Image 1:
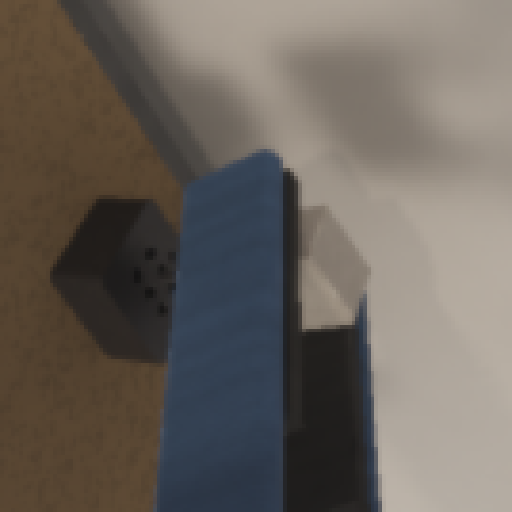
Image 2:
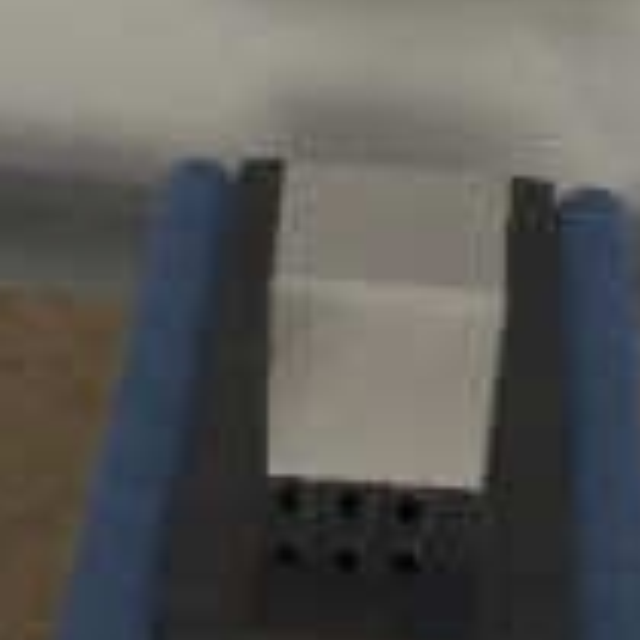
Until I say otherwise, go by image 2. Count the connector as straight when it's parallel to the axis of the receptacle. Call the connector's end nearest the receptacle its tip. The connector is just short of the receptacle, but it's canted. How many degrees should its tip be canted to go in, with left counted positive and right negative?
+8°
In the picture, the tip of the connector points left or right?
right
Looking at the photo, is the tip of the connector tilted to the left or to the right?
To the right.
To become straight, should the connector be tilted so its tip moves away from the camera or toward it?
It should be tilted so its tip moves away from the camera.
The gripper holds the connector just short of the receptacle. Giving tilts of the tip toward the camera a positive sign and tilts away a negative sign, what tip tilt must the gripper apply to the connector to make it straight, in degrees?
-6°
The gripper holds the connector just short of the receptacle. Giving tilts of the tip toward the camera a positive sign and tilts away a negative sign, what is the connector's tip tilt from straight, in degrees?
+6°
